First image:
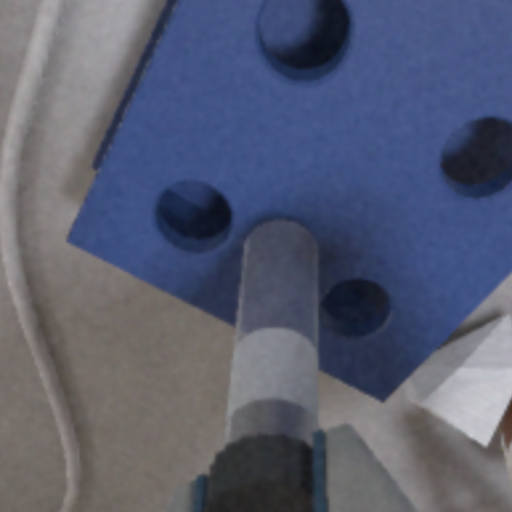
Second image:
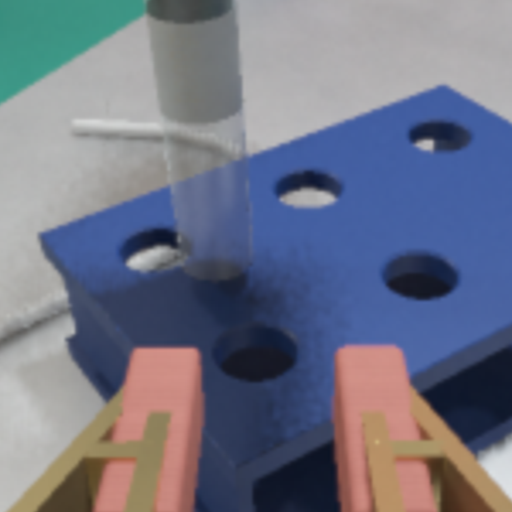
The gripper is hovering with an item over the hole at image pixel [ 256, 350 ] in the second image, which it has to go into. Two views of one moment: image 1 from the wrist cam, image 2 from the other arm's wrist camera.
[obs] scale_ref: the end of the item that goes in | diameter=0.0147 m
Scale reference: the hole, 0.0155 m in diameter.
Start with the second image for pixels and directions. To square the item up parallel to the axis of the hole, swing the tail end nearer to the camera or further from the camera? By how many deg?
Nearer, 1°
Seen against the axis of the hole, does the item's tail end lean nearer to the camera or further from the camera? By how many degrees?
Further, 1°
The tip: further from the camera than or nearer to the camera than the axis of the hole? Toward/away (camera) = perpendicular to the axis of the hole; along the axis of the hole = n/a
Further
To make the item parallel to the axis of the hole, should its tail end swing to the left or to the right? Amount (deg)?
Right, 1°
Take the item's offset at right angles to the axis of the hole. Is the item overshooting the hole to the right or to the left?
left
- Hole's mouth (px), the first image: (355, 311)
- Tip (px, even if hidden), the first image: (281, 251)
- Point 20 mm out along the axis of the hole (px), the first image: (360, 371)
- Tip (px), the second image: (217, 262)
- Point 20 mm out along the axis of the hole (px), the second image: (251, 265)
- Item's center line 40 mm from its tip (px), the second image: (197, 72)
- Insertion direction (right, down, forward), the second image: [0.02, 0.70, 0.72]
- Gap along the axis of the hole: 0.0039 m
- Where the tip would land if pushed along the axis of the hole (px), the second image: (219, 277)
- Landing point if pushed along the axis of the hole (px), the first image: (281, 240)
